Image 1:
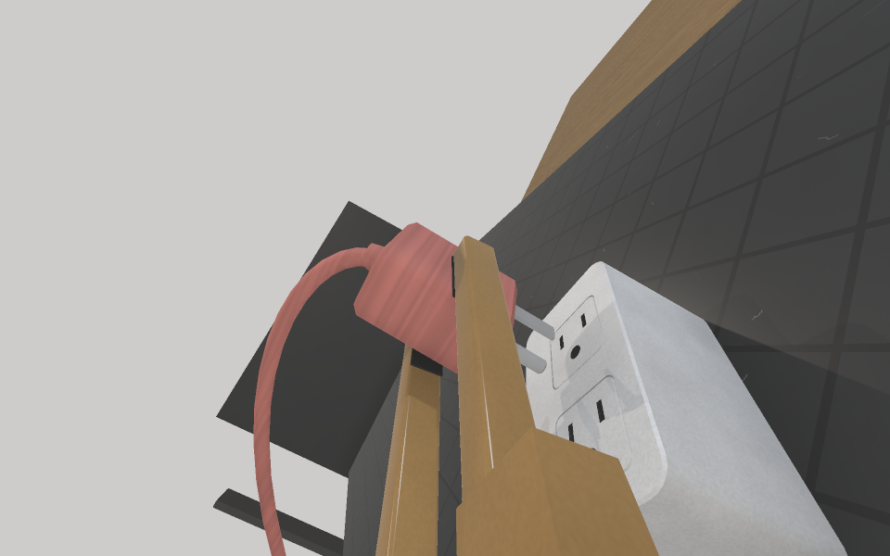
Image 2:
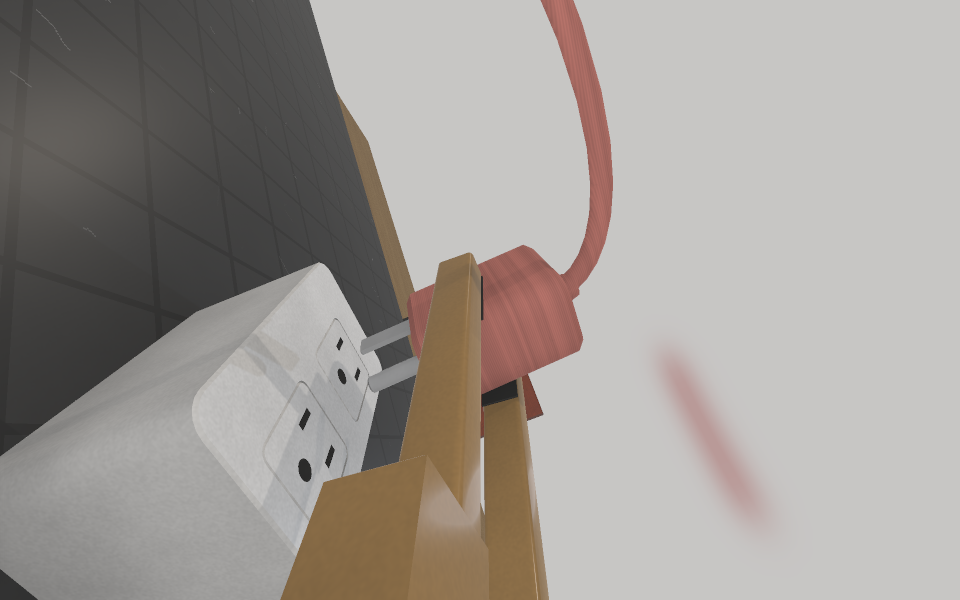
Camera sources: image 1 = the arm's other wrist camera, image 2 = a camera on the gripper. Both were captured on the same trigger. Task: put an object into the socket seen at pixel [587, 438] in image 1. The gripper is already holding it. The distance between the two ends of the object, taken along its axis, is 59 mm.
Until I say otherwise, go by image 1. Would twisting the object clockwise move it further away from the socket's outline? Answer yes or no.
No
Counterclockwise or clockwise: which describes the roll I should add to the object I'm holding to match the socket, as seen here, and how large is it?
Clockwise, 6°.
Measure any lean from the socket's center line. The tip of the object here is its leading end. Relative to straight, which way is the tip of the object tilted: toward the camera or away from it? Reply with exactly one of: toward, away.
toward
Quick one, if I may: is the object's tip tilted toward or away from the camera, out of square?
Toward
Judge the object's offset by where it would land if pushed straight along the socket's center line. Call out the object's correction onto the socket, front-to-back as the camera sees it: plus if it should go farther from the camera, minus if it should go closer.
-20.5 mm
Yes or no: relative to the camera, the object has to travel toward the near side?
Yes
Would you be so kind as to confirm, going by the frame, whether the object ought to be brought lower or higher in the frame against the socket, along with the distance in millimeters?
Lower, 14.9 mm
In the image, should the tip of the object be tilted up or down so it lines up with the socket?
up
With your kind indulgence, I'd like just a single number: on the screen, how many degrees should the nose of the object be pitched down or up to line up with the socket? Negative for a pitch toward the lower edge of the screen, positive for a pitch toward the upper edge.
+3°
